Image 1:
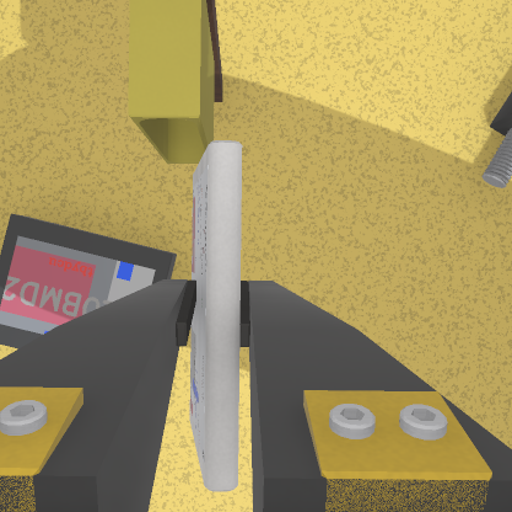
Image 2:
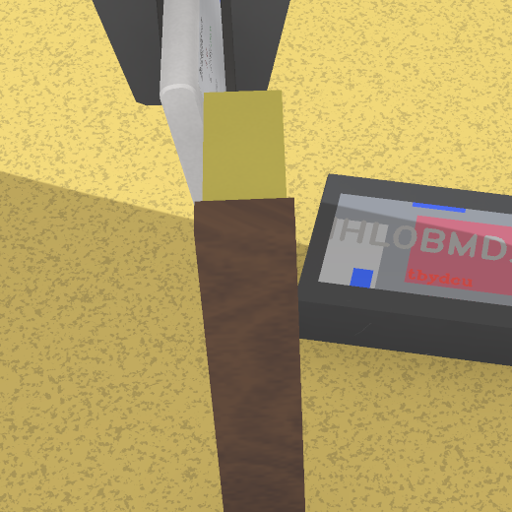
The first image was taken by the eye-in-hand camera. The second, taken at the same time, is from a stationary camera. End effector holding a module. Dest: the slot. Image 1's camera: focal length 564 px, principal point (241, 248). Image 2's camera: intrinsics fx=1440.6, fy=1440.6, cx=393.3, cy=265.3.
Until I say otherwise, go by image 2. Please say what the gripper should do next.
Roll the module 9° anticlockwise, as seen from its tail end. Shift the module 9.5 mm to the right. Then push it straight in.
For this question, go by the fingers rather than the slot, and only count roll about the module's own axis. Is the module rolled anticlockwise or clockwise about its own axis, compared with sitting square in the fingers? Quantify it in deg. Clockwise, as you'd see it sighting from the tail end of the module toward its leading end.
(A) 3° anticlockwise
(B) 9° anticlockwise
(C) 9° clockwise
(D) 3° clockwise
C
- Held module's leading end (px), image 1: (213, 160)
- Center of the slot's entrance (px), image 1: (179, 145)
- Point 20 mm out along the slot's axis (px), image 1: (178, 219)
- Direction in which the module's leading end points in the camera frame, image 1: [0.01, -1.00, 0.01]
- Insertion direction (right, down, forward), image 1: [0.01, -1.00, 0.01]
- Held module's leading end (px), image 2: (205, 185)
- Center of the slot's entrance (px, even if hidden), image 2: (250, 205)
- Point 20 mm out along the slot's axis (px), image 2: (249, 142)
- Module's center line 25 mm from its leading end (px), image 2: (206, 109)
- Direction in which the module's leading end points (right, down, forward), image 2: [0.08, 0.72, -0.69]
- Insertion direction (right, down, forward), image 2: [0.08, 0.72, -0.69]
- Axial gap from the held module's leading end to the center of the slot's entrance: 4.3 mm
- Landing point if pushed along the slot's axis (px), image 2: (205, 199)
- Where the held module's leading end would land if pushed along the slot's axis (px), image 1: (213, 144)
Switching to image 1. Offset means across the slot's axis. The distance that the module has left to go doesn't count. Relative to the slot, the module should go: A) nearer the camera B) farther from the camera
B
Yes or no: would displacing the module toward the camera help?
No
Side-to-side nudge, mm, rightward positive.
-9.2 mm
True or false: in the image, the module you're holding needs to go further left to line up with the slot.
True
